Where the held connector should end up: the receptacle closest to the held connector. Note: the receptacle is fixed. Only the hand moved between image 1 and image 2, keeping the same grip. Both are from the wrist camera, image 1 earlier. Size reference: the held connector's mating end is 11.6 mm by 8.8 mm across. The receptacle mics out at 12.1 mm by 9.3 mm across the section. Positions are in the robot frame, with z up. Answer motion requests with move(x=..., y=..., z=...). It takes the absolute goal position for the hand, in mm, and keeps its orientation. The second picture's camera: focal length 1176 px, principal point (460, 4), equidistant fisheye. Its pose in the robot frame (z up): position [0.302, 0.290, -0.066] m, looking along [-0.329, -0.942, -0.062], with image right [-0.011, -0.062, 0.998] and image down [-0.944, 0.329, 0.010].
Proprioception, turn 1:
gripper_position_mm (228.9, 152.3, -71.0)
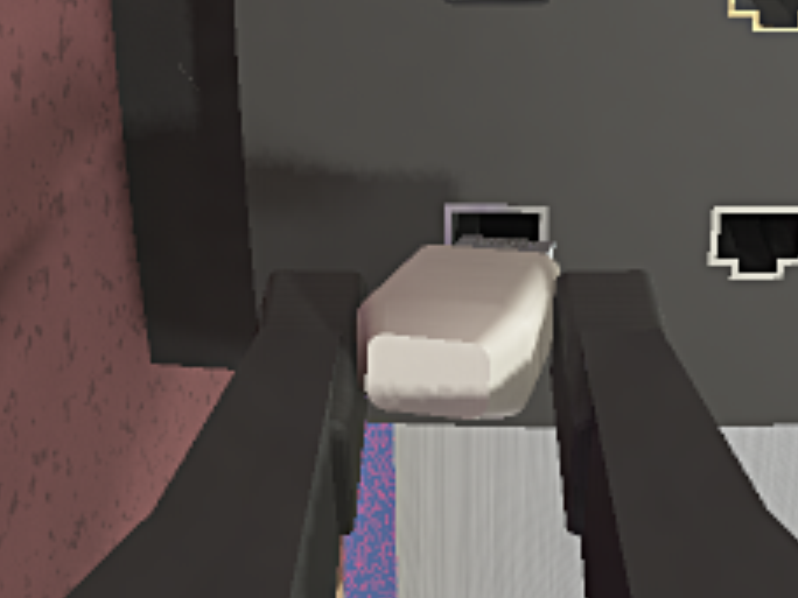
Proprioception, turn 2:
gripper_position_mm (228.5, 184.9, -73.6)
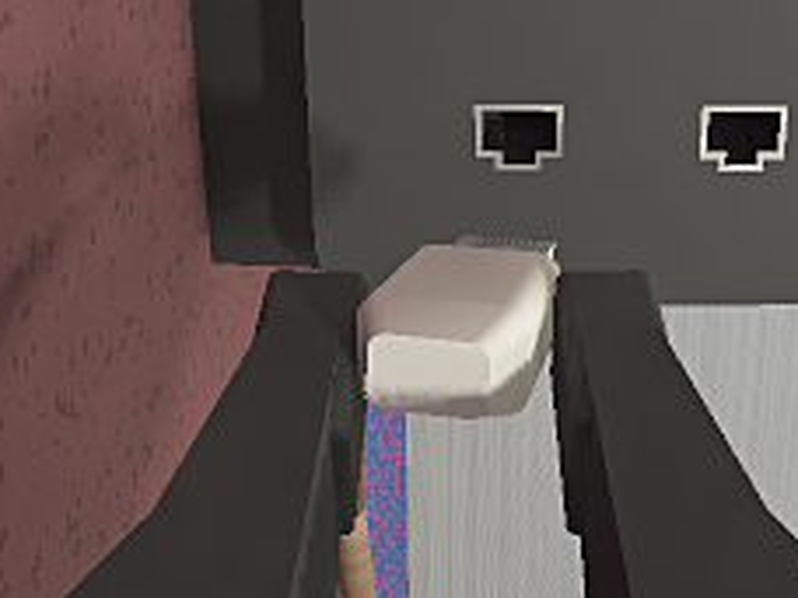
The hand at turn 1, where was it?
(228.9, 152.3, -71.0)
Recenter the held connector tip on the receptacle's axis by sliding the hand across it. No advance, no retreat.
move(x=228.9, y=184.9, z=-72.9)
